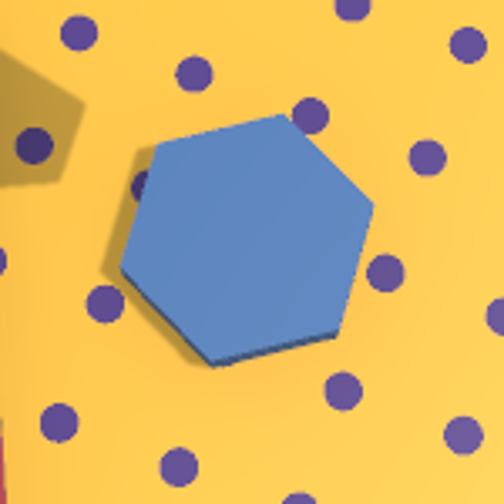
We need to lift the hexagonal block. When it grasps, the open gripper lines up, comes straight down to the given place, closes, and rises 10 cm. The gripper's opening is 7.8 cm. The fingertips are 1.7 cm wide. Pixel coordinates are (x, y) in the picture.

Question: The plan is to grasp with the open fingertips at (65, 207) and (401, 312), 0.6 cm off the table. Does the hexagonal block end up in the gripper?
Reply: Yes
